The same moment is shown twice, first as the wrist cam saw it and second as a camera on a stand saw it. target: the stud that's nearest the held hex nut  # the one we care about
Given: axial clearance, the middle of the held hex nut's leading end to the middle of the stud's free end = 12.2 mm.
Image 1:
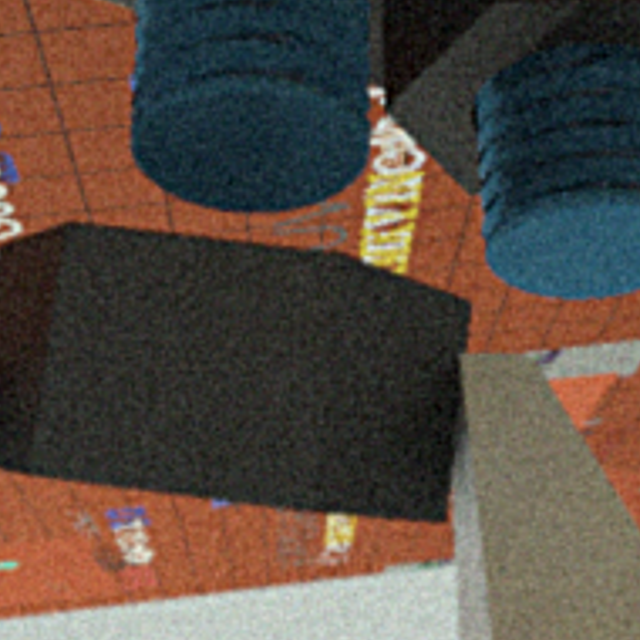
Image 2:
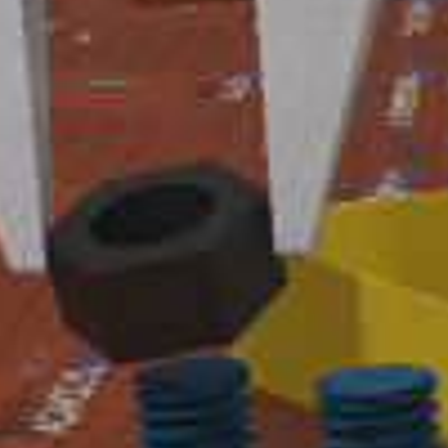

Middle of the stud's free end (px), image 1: x=250, y=157
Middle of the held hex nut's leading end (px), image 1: x=232, y=271
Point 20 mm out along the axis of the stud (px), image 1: x=244, y=348
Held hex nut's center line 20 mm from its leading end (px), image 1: x=203, y=488
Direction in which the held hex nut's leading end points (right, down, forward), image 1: [0.13, -0.99, 0.10]
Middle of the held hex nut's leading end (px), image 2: x=177, y=306
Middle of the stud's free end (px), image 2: x=190, y=368
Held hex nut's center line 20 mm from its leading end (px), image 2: x=152, y=216
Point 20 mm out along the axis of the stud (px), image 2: x=181, y=266
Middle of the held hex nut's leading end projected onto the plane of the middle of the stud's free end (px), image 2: x=183, y=368
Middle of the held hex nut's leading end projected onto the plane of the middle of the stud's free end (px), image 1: x=236, y=158

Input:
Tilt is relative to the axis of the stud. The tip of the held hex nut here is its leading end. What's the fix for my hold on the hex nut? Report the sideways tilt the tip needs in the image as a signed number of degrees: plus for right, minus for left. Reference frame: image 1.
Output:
-6°

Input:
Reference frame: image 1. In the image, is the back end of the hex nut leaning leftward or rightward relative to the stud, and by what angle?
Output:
Leftward, 6°

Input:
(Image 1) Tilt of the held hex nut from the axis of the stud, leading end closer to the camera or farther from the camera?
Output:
Closer

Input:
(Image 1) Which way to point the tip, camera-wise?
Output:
Away from the camera.
